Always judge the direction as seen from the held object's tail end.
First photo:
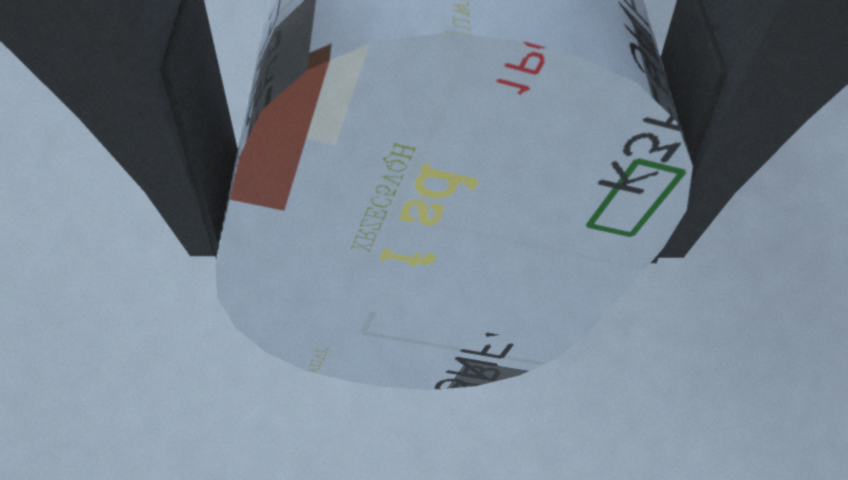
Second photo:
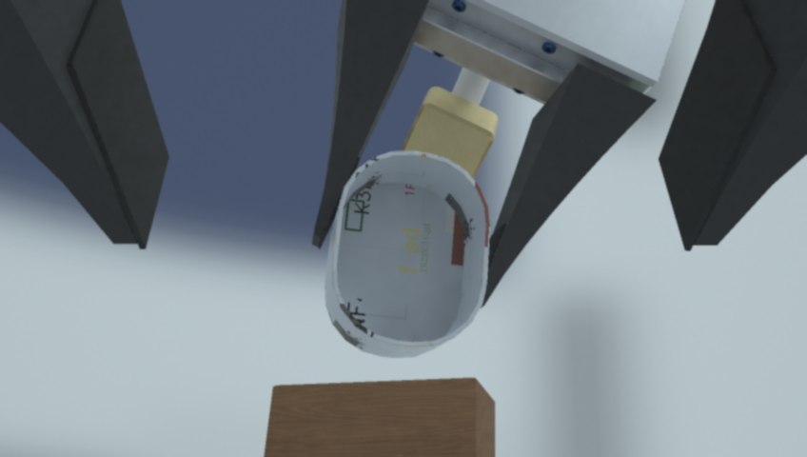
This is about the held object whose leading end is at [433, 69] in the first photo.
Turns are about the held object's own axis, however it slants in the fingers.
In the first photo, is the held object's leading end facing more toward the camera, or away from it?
Away
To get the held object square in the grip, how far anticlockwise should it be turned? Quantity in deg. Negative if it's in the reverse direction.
+18
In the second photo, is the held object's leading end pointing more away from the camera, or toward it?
Toward
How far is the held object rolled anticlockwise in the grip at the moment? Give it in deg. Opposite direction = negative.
-18
